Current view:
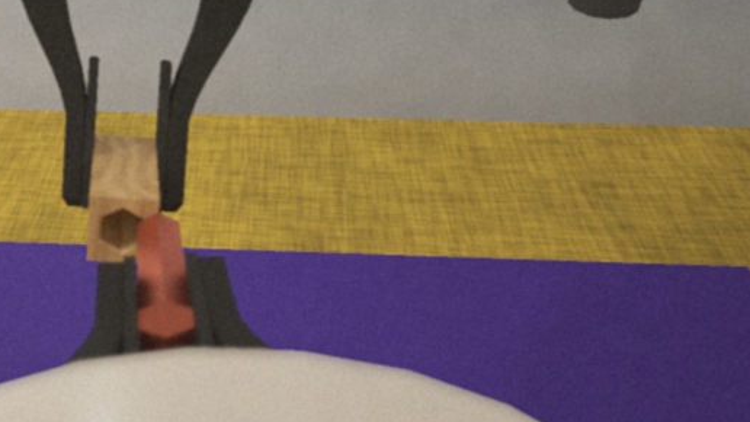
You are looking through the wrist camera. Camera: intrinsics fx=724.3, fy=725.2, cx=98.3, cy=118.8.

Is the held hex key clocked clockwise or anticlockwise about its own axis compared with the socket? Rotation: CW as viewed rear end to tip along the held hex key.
Anticlockwise
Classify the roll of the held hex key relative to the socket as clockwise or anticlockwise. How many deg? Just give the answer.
Anticlockwise, 7 degrees
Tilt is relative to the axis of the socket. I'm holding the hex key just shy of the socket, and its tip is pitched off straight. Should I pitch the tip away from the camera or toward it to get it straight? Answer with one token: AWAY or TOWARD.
TOWARD
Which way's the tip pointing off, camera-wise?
Away from the camera.
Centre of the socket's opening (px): x=122, y=231
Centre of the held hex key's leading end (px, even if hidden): x=158, y=232
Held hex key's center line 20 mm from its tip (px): x=163, y=294
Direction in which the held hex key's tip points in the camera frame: [0.04, -0.31, 0.95]
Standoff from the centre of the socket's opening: 0.6 mm
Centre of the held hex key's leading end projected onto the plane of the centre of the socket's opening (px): x=158, y=230
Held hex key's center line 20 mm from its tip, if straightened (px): x=163, y=308
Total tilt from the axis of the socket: 7 degrees
